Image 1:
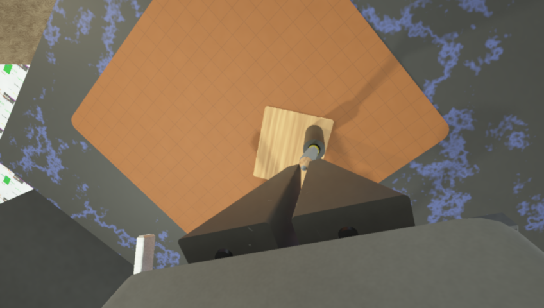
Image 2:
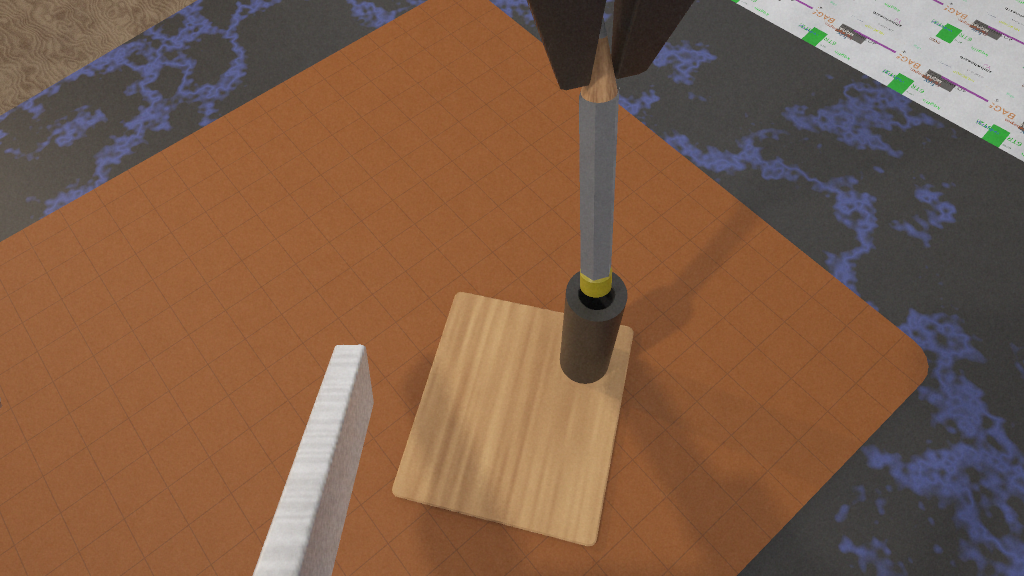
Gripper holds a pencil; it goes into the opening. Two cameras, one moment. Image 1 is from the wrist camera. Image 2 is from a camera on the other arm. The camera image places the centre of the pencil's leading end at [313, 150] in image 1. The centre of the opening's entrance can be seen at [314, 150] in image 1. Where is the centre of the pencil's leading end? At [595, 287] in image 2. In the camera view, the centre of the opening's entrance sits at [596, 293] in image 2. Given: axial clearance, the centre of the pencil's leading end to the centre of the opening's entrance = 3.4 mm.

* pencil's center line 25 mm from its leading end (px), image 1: [311, 154]
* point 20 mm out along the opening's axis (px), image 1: [313, 157]
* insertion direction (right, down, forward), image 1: [0.16, -0.32, 0.93]
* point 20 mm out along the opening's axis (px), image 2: [602, 261]
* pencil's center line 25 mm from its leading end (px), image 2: [596, 230]
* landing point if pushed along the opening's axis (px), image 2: [594, 292]
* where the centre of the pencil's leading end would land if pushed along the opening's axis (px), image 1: [313, 149]
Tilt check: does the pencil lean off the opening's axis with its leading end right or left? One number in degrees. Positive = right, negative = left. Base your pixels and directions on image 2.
6
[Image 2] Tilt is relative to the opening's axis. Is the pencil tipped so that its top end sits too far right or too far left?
left
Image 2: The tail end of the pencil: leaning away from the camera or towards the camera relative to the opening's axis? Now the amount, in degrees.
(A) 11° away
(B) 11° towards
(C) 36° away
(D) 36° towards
A
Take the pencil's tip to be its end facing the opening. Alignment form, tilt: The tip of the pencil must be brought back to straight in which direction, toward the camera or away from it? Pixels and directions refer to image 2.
The tip must be brought back 11° away from the camera.
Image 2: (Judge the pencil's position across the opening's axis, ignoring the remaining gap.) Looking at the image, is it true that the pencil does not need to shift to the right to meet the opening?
No
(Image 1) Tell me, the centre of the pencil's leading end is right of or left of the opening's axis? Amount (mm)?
0.5 mm left
